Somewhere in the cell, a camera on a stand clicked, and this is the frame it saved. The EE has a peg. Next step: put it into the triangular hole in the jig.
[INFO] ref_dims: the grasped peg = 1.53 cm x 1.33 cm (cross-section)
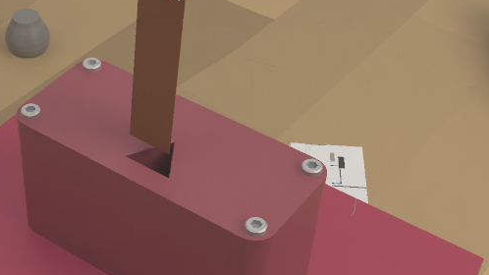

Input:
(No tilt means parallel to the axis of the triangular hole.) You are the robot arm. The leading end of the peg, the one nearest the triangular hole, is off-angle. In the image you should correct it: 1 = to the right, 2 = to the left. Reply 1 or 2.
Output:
1

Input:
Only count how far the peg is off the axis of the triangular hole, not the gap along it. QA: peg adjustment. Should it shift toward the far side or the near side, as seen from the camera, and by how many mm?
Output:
Near side, 5.7 mm

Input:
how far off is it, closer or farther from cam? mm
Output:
farther, 5.7 mm

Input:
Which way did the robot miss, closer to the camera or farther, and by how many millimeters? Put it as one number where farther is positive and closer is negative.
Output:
+5.7 mm
